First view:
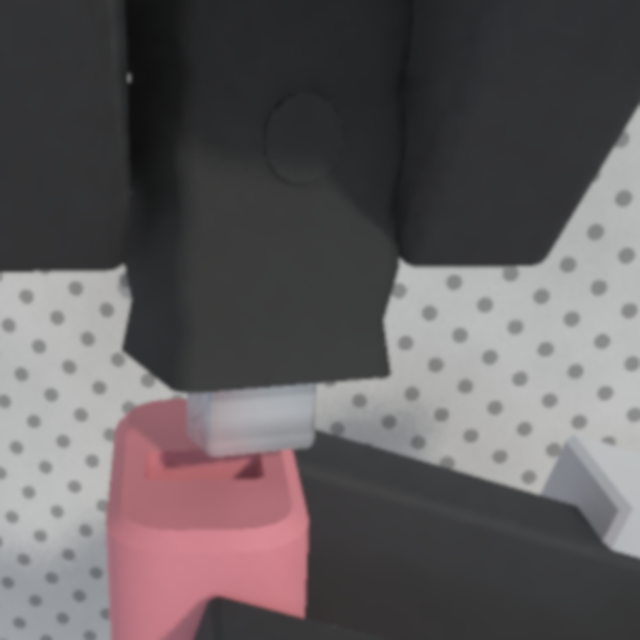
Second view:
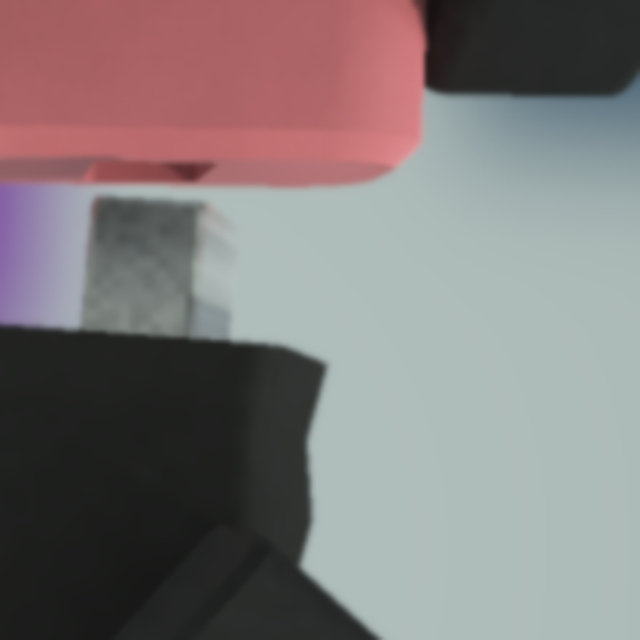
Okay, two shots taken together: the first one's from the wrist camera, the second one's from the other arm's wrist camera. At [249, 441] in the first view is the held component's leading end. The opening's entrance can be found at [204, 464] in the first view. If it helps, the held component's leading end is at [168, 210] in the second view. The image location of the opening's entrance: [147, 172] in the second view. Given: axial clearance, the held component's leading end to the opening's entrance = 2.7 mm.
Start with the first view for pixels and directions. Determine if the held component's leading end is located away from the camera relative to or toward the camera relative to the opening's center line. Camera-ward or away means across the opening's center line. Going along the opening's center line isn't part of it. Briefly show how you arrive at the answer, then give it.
The first view: tip at [249, 441], opening at [204, 464]
The second view: tip at [168, 210], opening at [147, 172]
Let g be the gap along the axis, d the offset away from the first view's camera, and s the offset to the right in the first view
s ≈ 4.4 mm
In the first view it looks 2.2 mm out along the axis: 0.92 g + 0.39 d - 0.01 s = 2.2
In the second view it looks 1.3 mm across the axis (right is positive): -0.99 d + 0.14 s = 1.3
Solving: g = 2.7 mm, d = -0.7 mm
=> toward

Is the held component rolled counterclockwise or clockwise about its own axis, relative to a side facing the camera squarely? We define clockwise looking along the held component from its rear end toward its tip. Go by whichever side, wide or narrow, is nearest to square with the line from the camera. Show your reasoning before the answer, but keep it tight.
Across its tip, its midline runs from [198, 446] to [299, 437]
Square to the camera, that would run from [195, 440] to [303, 443]
So it's rolled about 23° counterclockwise
=> counterclockwise

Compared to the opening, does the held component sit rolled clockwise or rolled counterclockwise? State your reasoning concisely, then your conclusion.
Across its tip, its midline runs from [198, 446] to [299, 437]
Matched to the opening, that would run from [195, 441] to [303, 442]
So it's rolled about 19° counterclockwise
=> counterclockwise

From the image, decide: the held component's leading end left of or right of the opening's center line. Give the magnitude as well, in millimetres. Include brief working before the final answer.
Tip at [249, 441], opening at [204, 464]
Gap along the axis ≈ 2.7 mm
Pushed straight in, it lands at [249, 467]
Its miss has a component of 45.0 px right
Scale that way ≈ 10.22 px/mm
Offset = 45.0 / 10.22 = 4.4 mm
=> 4.4 mm right

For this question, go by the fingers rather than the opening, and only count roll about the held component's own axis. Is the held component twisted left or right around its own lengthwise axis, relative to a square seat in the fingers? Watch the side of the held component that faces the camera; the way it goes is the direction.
right

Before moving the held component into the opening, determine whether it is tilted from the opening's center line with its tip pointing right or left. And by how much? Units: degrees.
1° left

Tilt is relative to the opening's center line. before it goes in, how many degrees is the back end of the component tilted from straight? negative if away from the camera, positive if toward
-4°

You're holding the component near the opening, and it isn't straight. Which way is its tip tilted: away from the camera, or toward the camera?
toward
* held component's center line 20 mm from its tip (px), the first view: [256, 230]
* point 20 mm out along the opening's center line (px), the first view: [203, 261]
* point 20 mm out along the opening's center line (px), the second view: [142, 496]
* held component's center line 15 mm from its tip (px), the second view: [145, 462]
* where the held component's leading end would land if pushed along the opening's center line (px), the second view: [169, 164]

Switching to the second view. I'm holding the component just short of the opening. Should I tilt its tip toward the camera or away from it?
Toward the camera.

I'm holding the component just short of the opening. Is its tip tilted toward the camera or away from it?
Away from the camera.
